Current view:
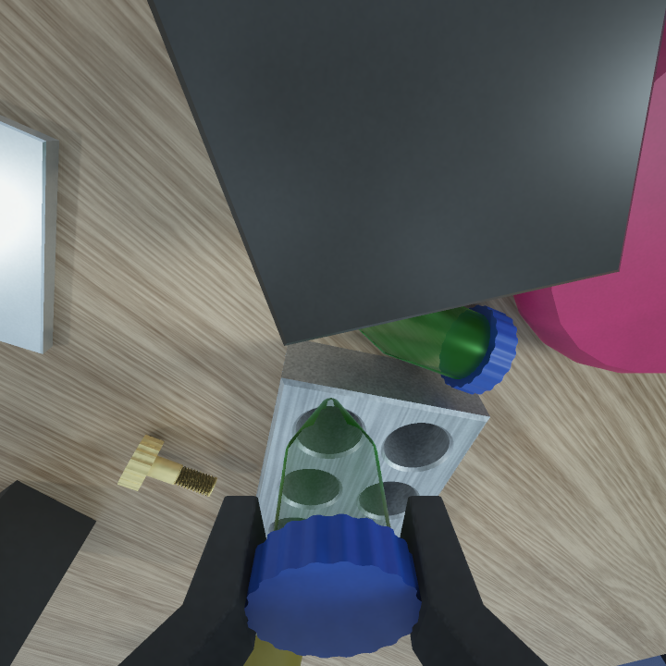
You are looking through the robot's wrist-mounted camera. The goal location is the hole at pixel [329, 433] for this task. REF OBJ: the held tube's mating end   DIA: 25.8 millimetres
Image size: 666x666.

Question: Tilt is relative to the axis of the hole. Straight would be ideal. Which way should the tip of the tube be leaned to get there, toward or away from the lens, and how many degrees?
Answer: Toward the lens, 5°

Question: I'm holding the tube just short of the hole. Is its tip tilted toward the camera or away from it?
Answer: Away from the camera.

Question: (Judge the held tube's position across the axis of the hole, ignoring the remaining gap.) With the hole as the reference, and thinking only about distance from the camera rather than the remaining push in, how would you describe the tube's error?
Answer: Closer to the camera than the target

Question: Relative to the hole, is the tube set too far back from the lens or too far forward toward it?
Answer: Too far forward toward the lens, 20.8 mm.

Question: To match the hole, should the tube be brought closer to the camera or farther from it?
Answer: Farther
